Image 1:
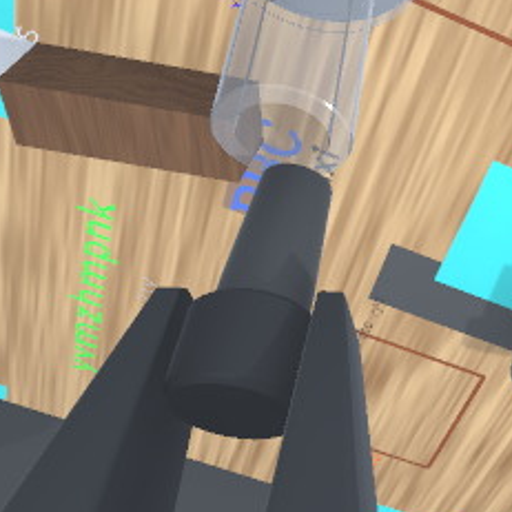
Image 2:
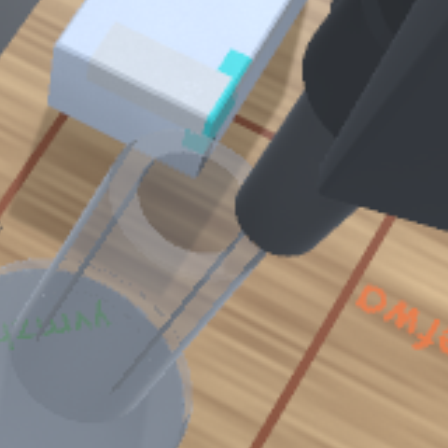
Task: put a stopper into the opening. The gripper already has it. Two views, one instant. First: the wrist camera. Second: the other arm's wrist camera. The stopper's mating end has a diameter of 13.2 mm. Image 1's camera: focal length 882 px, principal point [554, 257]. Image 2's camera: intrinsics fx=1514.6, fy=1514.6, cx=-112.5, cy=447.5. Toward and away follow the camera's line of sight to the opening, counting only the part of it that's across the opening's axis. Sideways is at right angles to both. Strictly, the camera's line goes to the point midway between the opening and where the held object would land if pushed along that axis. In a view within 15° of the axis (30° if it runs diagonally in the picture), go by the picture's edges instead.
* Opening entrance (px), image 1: [282, 135]
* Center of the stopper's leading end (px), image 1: [296, 186]
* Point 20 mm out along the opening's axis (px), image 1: [259, 245]
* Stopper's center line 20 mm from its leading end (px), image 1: [266, 293]
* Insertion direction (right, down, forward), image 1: [-0.02, -0.82, 0.57]
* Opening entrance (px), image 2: [194, 201]
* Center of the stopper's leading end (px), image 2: [279, 214]
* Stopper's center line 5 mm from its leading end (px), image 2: [298, 192]
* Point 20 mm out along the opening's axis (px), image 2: [271, 96]
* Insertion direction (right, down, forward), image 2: [-0.22, 0.40, 0.89]
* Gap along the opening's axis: 2 mm
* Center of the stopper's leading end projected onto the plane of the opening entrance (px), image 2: [272, 222]
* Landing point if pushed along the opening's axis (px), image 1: [298, 178]
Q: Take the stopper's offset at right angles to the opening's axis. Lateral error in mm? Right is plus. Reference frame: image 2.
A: 9 mm
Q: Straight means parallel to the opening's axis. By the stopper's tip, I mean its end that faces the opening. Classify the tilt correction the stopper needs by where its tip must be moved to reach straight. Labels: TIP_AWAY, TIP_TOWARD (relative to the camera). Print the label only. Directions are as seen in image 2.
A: TIP_TOWARD
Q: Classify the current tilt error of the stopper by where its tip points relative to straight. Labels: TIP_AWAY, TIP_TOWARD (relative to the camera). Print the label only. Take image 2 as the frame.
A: TIP_AWAY
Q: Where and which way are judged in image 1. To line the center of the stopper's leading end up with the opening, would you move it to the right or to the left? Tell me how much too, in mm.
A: 3 mm left
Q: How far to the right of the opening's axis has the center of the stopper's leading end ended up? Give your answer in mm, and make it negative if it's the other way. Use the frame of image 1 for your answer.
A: 3
